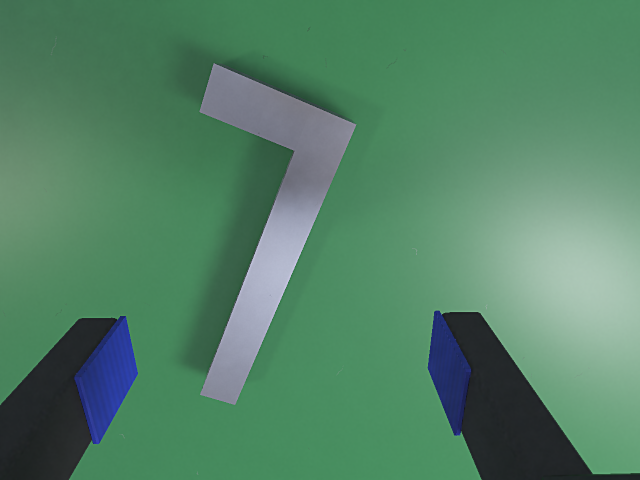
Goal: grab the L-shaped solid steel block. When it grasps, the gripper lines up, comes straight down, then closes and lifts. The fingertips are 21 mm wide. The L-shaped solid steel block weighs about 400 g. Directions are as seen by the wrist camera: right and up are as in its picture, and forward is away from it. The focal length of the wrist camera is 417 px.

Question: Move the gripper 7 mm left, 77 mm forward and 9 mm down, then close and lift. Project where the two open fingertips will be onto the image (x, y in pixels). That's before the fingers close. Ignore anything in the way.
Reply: (189, 323) and (374, 320)

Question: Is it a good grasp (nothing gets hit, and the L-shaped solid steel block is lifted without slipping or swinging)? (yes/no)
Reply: yes
